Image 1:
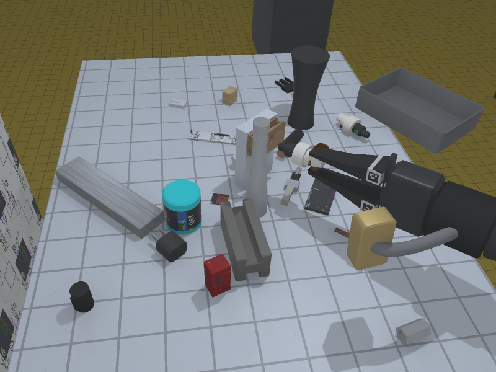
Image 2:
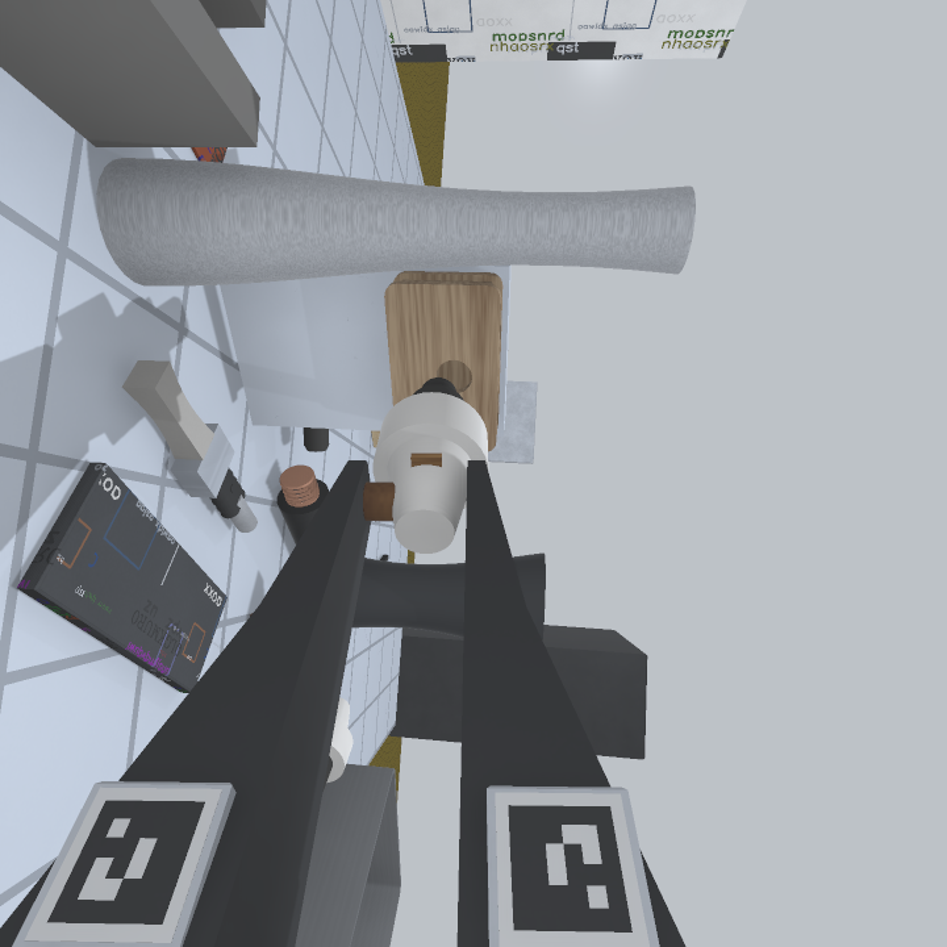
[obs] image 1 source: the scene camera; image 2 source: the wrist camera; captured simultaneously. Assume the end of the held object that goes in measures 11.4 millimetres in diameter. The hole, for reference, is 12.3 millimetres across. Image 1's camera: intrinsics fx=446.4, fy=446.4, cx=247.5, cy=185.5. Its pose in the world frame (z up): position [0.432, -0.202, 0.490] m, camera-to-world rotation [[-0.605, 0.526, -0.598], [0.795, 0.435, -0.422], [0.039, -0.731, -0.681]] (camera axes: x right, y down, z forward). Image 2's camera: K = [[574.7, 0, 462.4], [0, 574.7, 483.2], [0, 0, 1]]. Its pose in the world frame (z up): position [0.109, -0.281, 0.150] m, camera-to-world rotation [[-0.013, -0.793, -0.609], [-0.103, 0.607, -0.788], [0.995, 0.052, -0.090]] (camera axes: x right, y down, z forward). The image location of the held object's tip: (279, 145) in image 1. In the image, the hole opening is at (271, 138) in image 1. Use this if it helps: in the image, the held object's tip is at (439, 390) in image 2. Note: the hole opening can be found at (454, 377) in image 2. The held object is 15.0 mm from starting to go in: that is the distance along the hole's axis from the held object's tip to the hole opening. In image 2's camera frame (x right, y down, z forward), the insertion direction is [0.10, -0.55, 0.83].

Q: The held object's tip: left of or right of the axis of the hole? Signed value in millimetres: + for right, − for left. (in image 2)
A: -3.5
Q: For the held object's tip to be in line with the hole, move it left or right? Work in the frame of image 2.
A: Right
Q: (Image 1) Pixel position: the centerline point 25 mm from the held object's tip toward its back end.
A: (295, 152)
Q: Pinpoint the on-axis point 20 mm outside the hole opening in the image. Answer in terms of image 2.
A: (446, 402)
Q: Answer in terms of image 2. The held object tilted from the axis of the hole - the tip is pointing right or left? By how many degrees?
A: 6° left
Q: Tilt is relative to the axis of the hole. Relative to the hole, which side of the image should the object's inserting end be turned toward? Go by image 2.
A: Right
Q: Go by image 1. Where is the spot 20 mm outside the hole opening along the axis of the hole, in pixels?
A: (283, 145)
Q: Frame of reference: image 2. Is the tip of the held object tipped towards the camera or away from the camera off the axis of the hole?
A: Towards
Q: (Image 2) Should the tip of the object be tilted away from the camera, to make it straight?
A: Yes
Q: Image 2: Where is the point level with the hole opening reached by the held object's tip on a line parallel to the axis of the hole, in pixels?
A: (445, 371)
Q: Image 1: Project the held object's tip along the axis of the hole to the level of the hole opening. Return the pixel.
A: (270, 141)
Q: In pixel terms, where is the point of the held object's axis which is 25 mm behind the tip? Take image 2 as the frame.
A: (434, 432)
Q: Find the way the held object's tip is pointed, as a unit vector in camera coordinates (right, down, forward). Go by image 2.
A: [0.02, -0.62, 0.79]
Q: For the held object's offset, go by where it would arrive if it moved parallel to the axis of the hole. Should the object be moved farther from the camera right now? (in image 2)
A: Yes
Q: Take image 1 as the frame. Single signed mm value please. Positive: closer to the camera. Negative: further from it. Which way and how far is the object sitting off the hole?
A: -0.8
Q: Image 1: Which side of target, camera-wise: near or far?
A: Far.
